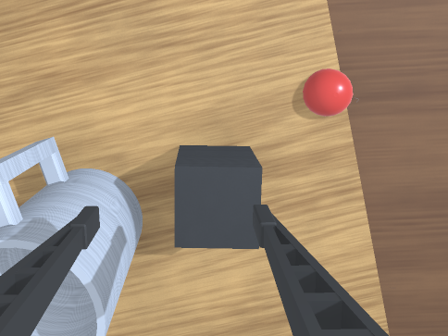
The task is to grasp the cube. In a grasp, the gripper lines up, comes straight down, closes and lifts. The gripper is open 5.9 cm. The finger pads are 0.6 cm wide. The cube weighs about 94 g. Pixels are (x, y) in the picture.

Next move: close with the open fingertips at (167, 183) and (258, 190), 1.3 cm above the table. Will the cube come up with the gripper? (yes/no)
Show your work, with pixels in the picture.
Way in: clear.
The fingers overlap it by 3.4 cm from their tips.
Width at the pads: 4.7 cm
Once gripped, the pads press on it head-on.
Weight: about 94 g
Center of mass: (215, 192), 0.1 cm horizontally from the middle of where it's gripped
The pads can hold that.
Answer: yes
